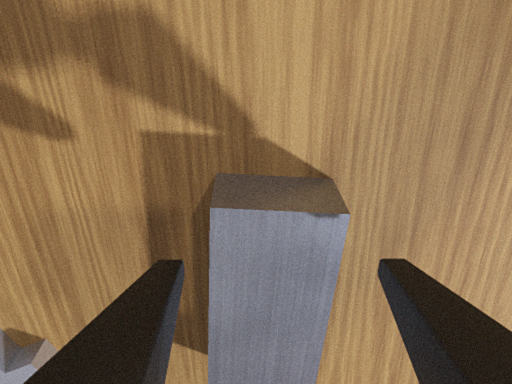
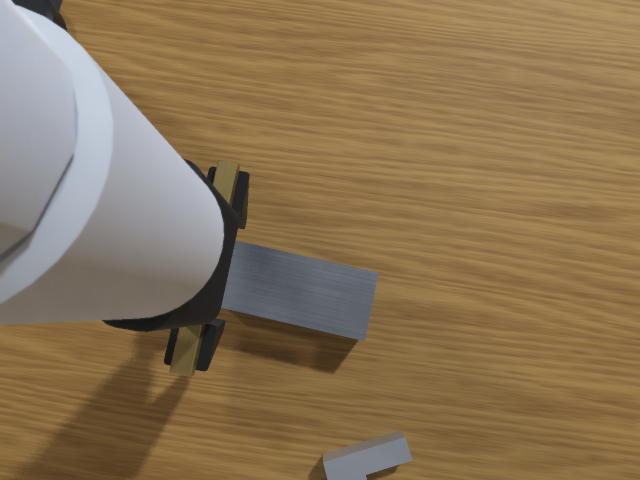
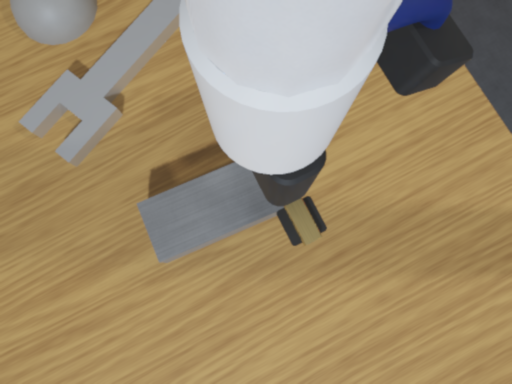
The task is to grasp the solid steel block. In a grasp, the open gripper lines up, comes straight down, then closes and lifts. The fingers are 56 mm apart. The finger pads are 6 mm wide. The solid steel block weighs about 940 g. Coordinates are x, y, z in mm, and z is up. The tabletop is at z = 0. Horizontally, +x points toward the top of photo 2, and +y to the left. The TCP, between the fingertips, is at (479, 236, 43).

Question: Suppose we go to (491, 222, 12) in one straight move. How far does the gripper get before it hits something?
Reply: About 19 mm
